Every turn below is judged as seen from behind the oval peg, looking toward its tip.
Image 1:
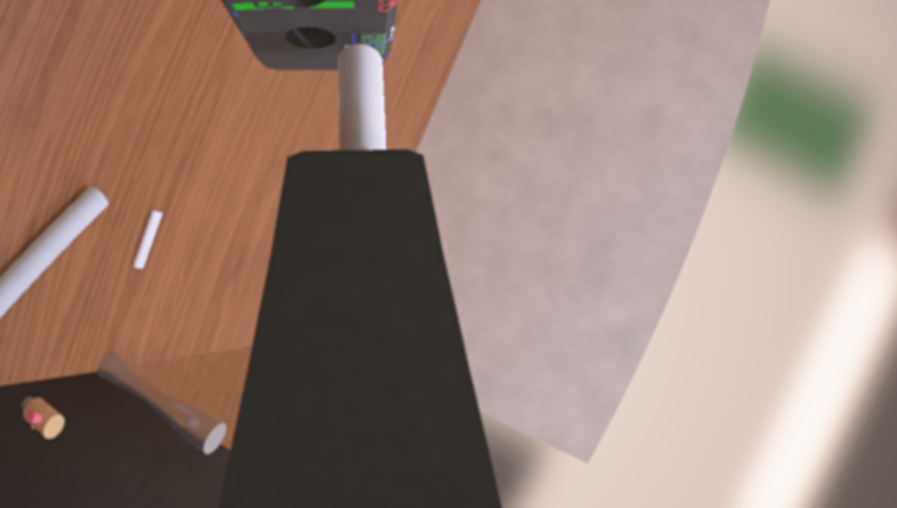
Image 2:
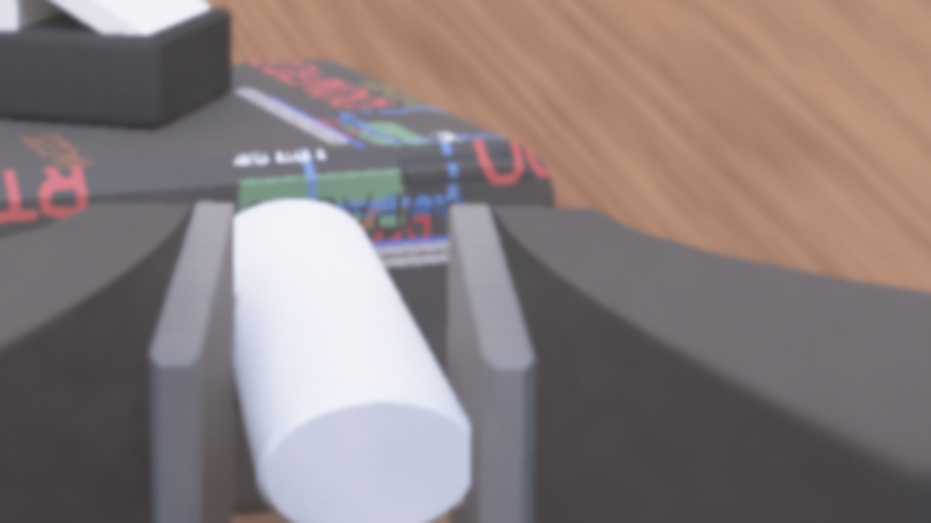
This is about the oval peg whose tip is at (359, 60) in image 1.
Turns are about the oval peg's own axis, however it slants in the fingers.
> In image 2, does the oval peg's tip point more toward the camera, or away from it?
Away

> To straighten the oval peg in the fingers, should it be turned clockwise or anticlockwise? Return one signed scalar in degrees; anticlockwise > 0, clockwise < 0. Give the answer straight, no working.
-5
